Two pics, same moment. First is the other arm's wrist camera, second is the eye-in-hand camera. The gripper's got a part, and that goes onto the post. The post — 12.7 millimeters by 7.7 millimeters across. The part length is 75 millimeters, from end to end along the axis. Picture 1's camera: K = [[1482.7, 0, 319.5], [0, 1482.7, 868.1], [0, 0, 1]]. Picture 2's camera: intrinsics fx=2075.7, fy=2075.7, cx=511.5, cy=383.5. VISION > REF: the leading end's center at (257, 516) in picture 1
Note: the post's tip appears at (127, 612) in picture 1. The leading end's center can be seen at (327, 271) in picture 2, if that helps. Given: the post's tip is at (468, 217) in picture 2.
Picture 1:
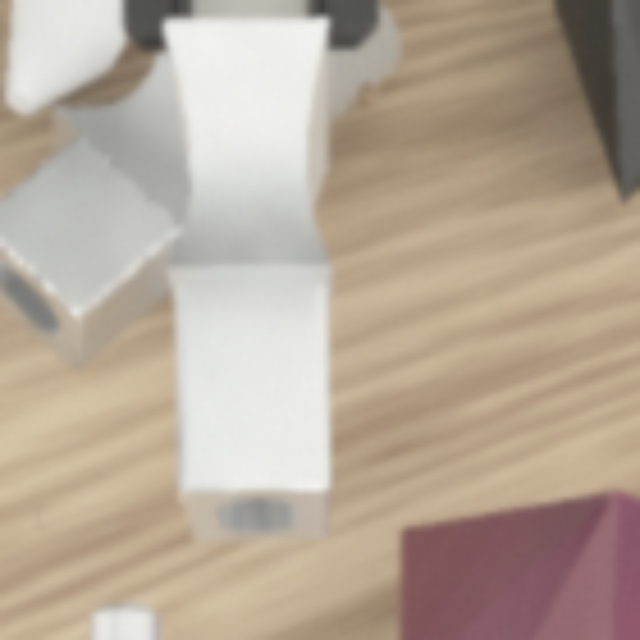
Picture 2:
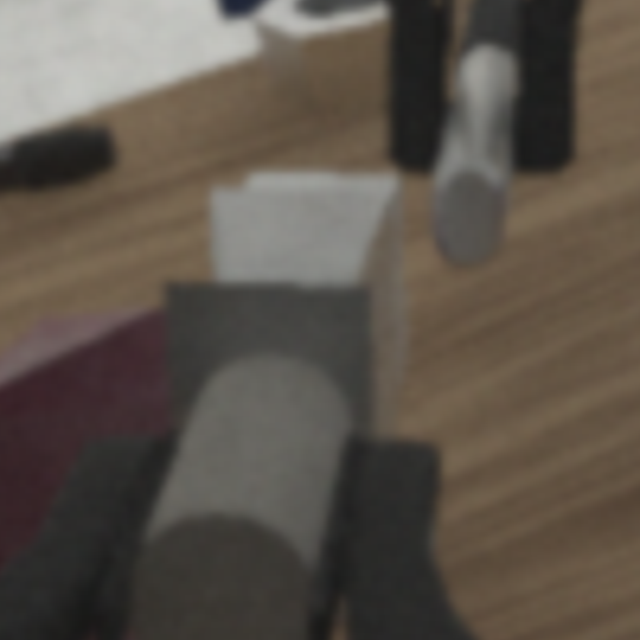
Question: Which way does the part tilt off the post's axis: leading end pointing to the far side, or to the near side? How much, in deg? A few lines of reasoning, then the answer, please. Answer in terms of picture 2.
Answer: If it were straight, the part would be seen about 20° from end-on
It's seen about 20° from end-on
Its tail end leans 20 - 20 = 0°
So: 0°
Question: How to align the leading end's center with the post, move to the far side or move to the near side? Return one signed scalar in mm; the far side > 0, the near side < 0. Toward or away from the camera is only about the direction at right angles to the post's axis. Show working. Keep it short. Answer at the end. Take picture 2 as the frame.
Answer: Picture 2: leading end at (327, 271), post at (468, 217)
Picture 1: leading end at (257, 516), post at (127, 612)
Let g be the gap along the axis, d the offset away from picture 2's camera, and s the offset to the right in picture 2
s ≈ -12.9 mm
In picture 2 it looks 7.8 mm out along the axis: 0.3 g + 0.95 d + 0.09 s = 7.8
In picture 1 it looks 10.7 mm out along the axis: 0.98 g - 0.18 d - 0.07 s = 10.7
Solving: g = 11.1 mm, d = 5.9 mm
So: -5.9
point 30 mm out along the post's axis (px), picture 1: (128, 336)
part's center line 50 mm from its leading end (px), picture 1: (251, 71)
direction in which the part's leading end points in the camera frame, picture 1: [0.02, 1.00, -0.04]
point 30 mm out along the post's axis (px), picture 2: (453, 311)
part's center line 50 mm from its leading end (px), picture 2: (268, 477)
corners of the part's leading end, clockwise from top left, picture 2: (245, 172), (403, 174), (406, 367), (254, 365)
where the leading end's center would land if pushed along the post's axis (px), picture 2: (338, 238)
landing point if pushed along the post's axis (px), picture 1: (257, 616)
